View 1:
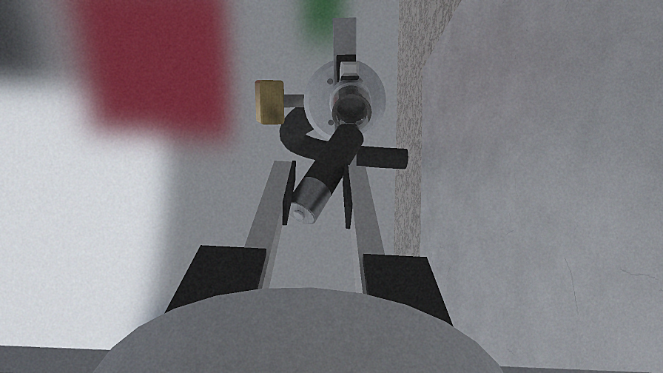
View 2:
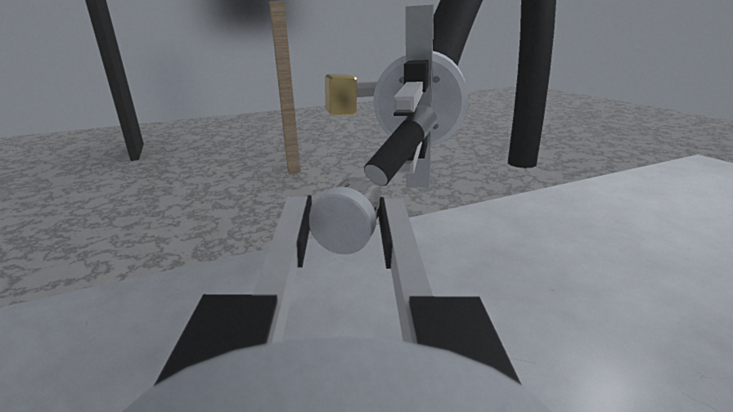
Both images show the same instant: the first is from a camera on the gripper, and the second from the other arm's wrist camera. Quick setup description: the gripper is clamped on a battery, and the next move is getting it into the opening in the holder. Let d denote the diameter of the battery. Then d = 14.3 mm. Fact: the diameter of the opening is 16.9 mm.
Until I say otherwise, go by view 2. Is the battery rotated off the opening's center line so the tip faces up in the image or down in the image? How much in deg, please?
Down, 25°
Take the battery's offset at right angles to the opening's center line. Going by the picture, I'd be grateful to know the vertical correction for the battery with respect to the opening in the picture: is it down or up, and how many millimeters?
Down, 2 mm
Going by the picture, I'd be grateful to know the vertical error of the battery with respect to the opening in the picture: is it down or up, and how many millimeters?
Up, 2 mm
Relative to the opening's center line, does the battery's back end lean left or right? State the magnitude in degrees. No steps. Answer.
Right, 19°
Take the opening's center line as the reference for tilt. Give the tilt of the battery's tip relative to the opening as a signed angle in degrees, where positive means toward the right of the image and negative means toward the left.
-19°
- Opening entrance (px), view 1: (351, 113)
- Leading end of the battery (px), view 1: (350, 135)
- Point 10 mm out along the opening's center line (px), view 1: (352, 120)
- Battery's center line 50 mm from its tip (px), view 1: (299, 213)
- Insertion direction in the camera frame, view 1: [0.00, -0.54, 0.84]
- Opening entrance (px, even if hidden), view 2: (357, 201)
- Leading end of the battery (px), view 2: (375, 175)
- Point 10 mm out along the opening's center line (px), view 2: (364, 192)
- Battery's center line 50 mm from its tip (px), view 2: (425, 115)
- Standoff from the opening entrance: 0.028 m
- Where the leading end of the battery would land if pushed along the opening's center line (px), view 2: (358, 196)
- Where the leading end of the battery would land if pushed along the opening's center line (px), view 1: (348, 113)
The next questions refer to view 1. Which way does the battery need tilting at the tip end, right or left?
Left
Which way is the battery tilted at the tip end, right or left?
Right
